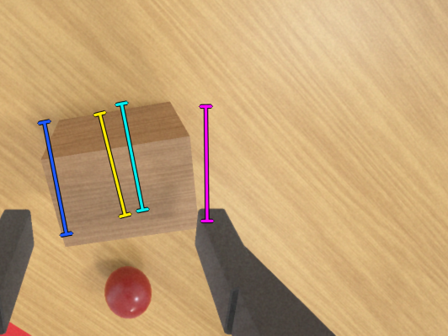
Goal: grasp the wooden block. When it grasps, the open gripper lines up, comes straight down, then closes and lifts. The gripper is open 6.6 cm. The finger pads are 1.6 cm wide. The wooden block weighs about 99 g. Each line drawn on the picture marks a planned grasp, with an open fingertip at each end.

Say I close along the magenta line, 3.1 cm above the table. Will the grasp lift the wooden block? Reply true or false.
false
